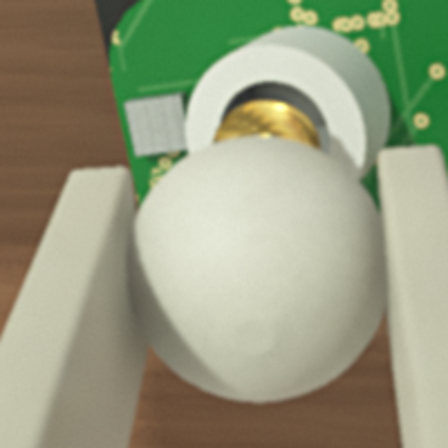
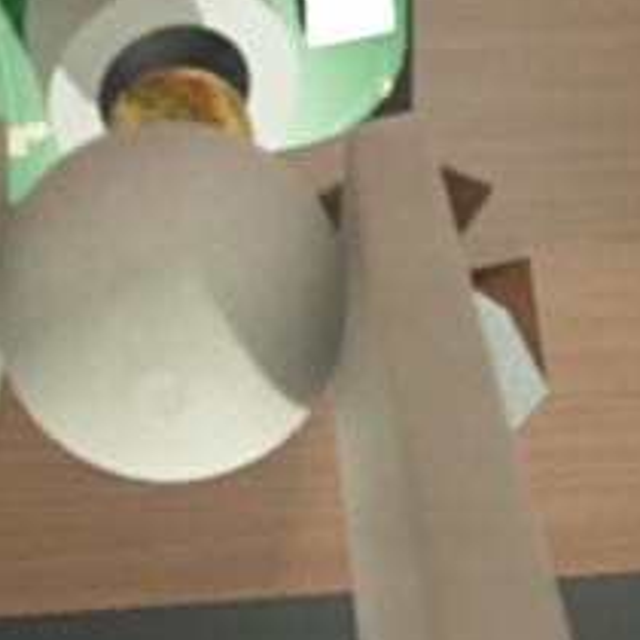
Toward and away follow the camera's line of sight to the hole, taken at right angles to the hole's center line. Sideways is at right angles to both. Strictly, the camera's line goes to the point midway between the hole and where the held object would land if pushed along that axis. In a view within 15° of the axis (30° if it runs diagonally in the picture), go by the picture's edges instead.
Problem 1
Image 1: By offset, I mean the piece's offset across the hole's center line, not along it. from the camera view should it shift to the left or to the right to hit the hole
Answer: to the left
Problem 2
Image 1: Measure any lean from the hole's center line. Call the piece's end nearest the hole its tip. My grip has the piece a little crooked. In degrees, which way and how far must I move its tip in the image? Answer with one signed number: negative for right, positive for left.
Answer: -16°
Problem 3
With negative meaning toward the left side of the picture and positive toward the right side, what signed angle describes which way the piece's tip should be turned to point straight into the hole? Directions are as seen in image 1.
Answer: +16°
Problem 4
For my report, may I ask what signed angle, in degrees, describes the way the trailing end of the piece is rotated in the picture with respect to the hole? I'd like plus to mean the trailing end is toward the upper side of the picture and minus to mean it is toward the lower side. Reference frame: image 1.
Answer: -8°
